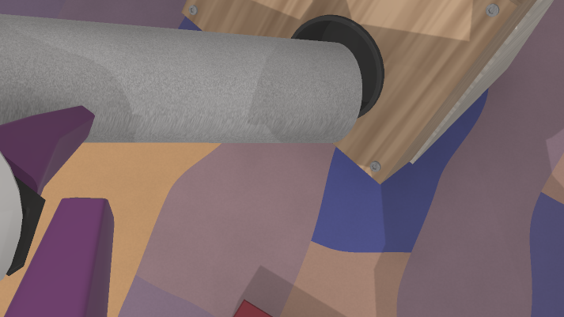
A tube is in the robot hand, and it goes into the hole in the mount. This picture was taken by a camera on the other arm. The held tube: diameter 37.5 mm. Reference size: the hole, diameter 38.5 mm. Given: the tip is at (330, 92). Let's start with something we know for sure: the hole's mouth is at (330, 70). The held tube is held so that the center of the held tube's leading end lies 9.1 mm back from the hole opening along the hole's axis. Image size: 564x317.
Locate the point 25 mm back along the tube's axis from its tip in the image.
(273, 90)
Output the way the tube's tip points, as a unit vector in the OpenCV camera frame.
[0.87, 0.00, 0.49]
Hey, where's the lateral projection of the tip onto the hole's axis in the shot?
(318, 76)
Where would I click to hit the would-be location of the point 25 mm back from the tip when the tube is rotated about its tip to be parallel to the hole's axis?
(294, 111)
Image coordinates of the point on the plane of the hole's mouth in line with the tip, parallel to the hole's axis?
(341, 86)
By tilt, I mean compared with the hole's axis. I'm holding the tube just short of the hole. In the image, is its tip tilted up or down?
Down
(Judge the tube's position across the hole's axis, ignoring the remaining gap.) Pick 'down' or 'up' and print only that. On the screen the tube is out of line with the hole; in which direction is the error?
down
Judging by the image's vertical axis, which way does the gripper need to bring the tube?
Up
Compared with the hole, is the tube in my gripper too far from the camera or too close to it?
It's too close to the camera.
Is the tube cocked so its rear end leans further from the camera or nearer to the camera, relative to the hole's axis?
further
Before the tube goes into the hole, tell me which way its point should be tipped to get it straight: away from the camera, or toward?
Away
